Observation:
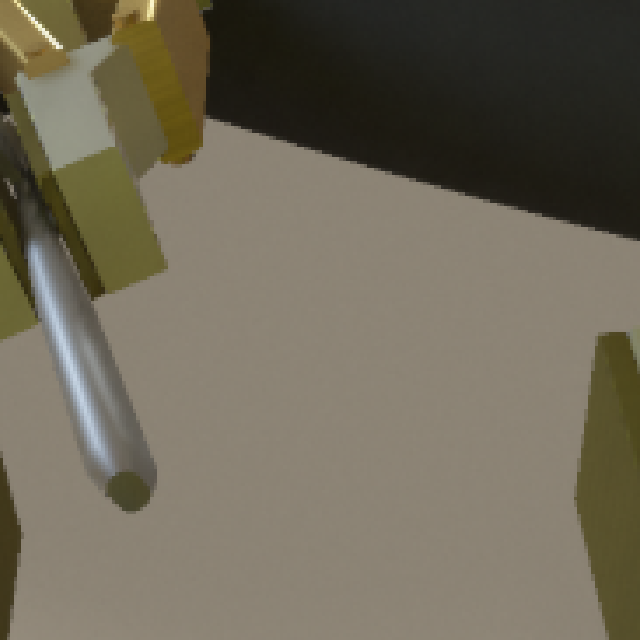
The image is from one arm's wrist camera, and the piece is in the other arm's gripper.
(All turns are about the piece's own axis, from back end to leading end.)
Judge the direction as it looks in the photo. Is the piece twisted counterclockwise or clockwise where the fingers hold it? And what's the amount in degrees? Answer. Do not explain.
counterclockwise, 14°
